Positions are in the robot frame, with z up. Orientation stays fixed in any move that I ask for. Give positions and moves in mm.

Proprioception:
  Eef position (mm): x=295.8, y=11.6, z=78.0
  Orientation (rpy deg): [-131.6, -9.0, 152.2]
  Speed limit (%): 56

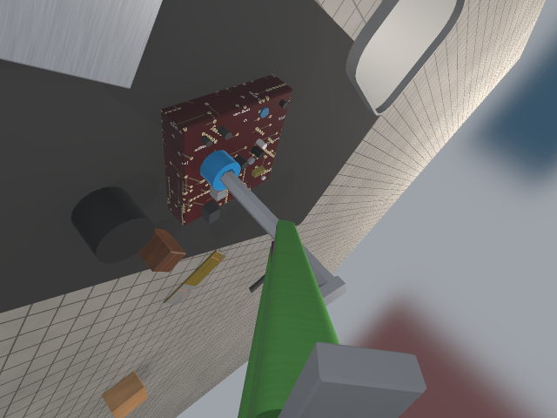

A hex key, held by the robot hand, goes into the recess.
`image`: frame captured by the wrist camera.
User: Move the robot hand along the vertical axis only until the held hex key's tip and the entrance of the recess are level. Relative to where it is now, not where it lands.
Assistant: x=0.0, y=0.0, z=-0.6

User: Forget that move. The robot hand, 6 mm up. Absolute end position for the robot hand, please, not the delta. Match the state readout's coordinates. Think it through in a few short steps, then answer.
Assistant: Now at x=295.8, y=11.6, z=78.0
Move by x=0.0, y=0.0, z=6.0
x: 295.8 + 0.0 = 295.8
y: 11.6 + 0.0 = 11.6
z: 78.0 + 6.0 = 84.0
Answer: x=295.8, y=11.6, z=84.0
